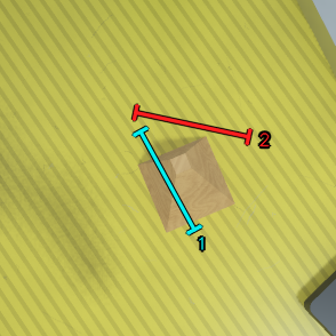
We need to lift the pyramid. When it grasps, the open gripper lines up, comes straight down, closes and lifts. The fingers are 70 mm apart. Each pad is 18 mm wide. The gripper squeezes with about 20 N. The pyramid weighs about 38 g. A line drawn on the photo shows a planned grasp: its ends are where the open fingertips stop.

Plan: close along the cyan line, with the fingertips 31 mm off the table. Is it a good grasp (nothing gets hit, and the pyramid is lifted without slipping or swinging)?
Yes
